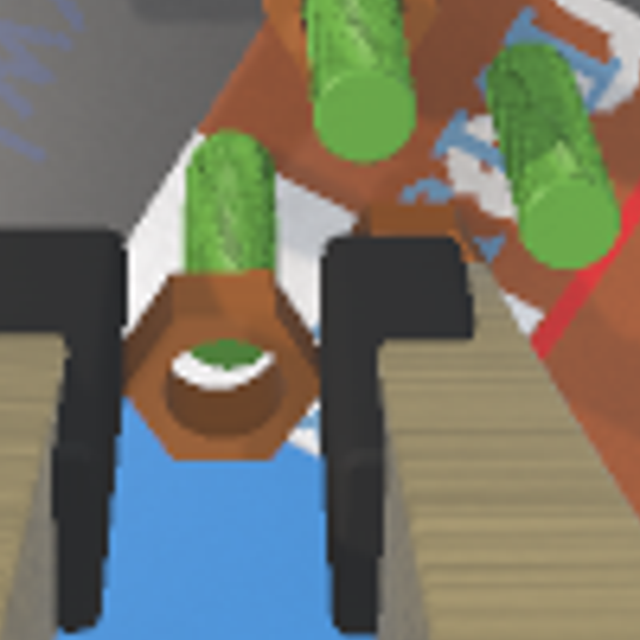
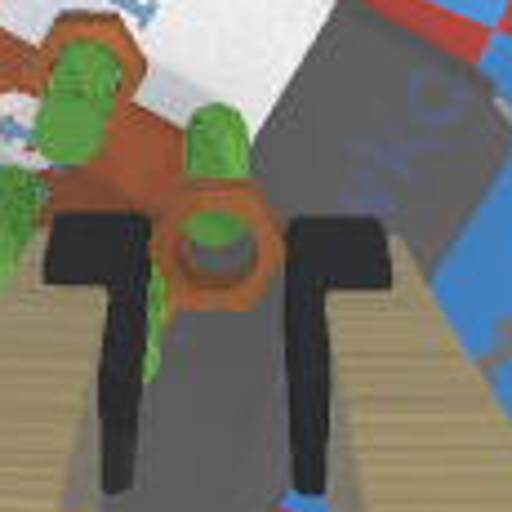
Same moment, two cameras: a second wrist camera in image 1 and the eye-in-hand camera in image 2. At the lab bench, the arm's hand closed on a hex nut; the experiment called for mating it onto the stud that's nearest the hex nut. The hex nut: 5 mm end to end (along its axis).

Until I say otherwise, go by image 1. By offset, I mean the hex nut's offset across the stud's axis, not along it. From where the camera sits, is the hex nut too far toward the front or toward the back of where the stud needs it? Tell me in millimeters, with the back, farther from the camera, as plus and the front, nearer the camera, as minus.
-0.7 mm
